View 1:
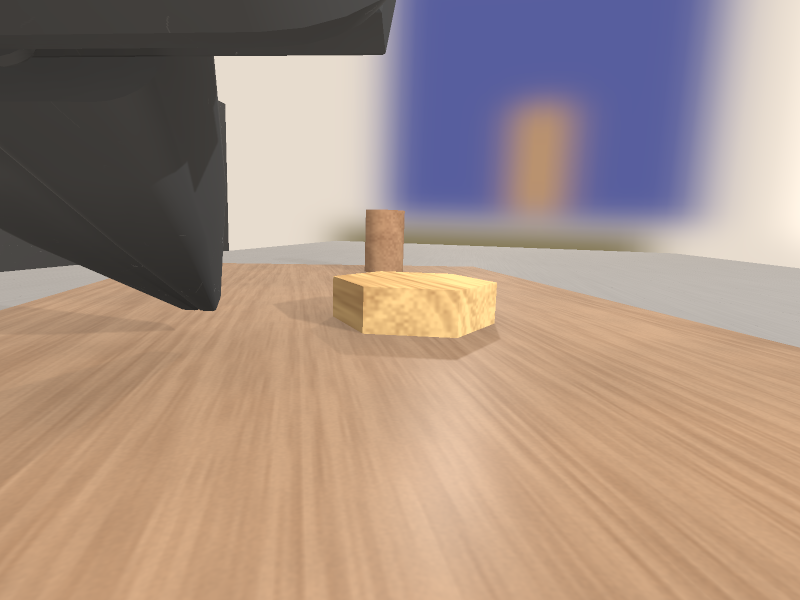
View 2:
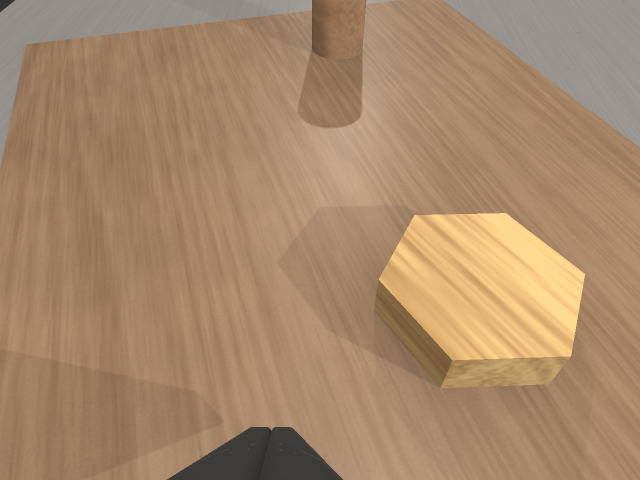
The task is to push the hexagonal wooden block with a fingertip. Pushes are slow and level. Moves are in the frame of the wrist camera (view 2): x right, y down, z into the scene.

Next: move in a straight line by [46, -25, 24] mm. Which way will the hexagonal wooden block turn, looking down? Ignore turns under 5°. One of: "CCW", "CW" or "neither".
neither

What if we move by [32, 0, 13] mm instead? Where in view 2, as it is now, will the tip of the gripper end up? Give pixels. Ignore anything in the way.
[401, 414]

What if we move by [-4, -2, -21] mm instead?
[239, 472]
